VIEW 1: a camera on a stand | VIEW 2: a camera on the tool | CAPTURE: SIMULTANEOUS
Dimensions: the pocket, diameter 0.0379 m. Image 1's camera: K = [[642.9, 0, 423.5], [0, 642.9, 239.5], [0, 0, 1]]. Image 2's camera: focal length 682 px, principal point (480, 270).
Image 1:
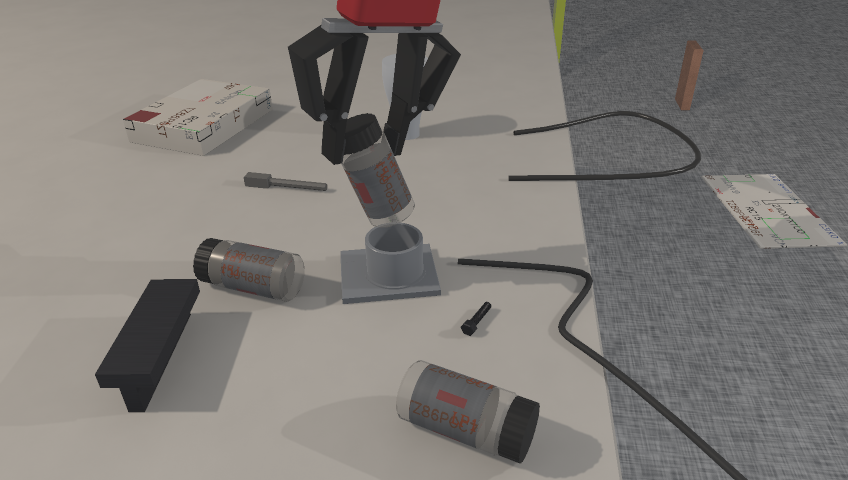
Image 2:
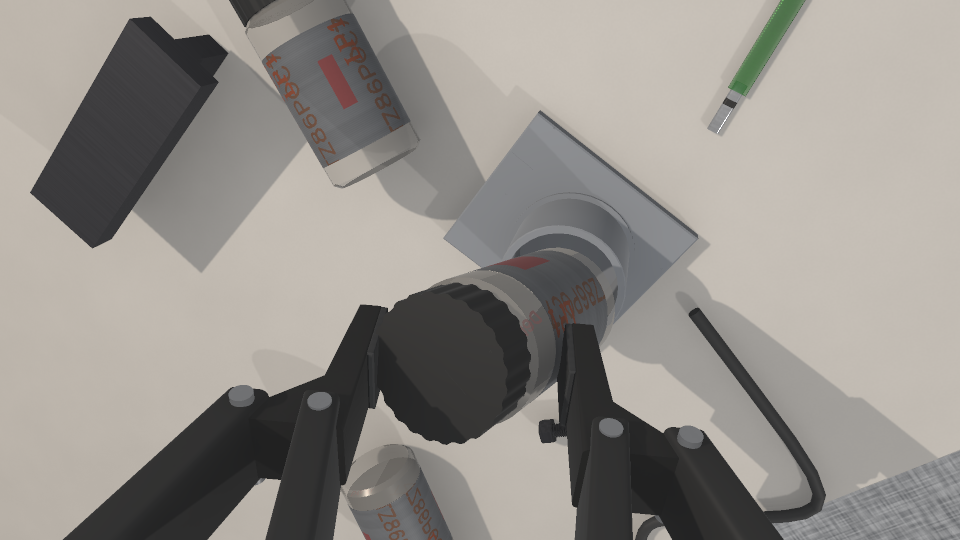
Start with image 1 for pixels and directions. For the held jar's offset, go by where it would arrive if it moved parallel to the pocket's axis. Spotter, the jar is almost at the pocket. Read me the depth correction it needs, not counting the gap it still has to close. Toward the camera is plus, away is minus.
+3.3 mm
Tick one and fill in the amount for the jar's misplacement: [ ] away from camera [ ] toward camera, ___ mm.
Away from camera, 3.3 mm
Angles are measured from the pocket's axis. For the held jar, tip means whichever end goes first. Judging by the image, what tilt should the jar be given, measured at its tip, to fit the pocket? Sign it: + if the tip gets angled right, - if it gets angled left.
-19°
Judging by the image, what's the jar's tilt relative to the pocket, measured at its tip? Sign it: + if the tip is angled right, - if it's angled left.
19°
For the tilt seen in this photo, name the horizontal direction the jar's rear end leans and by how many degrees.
Left, 19°
